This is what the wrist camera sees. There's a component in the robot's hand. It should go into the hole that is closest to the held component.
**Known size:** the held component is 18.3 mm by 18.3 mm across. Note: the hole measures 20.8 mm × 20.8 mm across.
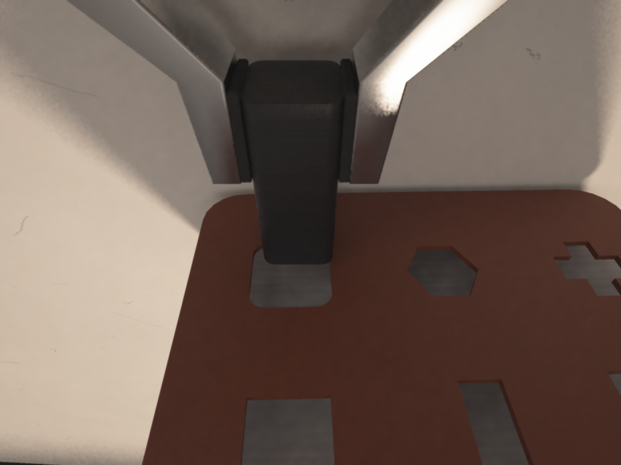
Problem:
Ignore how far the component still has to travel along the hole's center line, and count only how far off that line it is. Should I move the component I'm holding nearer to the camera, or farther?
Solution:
I should move it nearer.
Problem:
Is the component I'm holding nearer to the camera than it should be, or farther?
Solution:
It's farther than it should be.
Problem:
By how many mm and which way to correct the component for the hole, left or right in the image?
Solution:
3 mm left
